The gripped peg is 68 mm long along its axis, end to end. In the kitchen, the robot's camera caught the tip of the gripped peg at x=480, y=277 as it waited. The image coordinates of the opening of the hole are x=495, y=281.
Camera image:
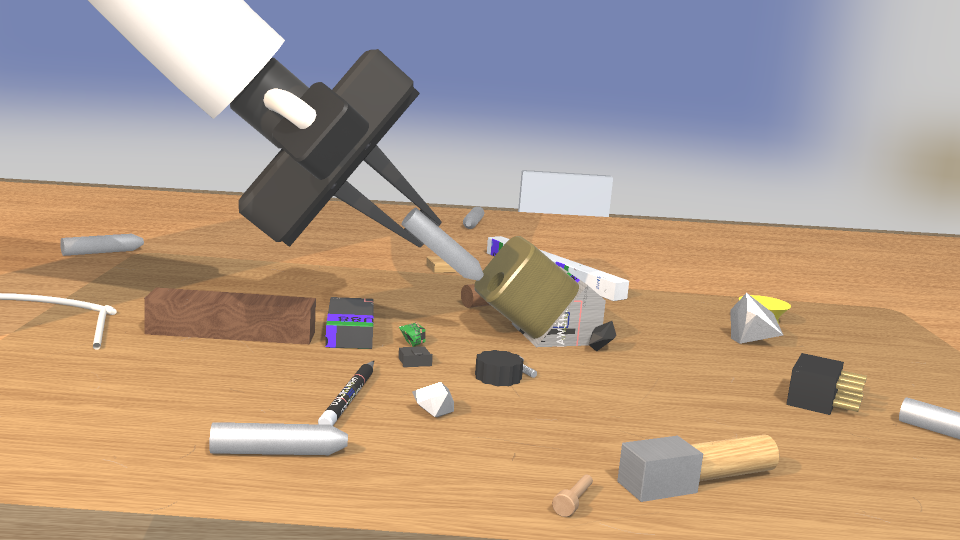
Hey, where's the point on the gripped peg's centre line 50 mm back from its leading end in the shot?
x=428, y=232

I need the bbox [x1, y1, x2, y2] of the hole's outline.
[487, 272, 504, 291]

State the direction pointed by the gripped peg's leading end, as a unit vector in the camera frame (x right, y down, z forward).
[0.73, 0.62, 0.30]

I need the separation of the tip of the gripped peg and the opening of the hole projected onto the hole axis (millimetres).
11.6 mm

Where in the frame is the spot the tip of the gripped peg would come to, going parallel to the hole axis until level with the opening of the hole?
x=492, y=286

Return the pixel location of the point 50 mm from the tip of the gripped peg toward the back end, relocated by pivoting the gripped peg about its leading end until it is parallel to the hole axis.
x=429, y=235

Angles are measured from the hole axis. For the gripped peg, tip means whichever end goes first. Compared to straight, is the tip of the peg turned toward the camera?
Yes

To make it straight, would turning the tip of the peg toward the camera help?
No

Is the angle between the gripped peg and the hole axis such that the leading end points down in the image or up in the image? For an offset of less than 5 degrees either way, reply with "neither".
neither

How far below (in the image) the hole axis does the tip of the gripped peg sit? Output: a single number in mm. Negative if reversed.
4.2

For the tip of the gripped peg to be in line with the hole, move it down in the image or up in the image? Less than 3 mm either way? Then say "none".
Up
